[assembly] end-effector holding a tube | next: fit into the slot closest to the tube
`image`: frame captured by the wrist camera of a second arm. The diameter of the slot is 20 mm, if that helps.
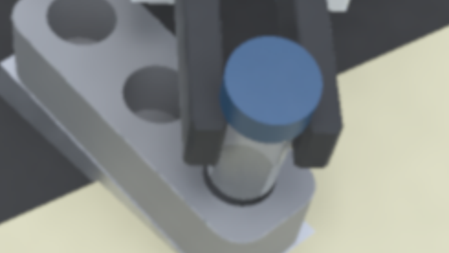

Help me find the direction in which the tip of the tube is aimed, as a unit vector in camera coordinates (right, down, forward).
[-0.13, 0.28, 0.95]

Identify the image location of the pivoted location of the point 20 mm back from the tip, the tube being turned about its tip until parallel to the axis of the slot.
[254, 122]

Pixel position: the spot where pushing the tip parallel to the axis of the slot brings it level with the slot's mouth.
[239, 177]

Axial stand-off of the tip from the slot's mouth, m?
0.0042 m

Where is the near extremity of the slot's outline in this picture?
[231, 205]

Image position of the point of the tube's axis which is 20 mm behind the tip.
[254, 133]

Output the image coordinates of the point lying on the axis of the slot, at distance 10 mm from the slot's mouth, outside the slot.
[245, 153]

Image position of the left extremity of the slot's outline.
[203, 165]

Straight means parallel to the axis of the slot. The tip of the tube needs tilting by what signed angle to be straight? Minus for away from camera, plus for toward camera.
+9°

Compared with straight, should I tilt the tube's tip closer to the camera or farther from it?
Closer to the camera.

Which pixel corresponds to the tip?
[241, 168]

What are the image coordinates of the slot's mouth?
[239, 175]

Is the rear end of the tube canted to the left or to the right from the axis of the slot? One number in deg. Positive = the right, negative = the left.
2

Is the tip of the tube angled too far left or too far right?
Too far left
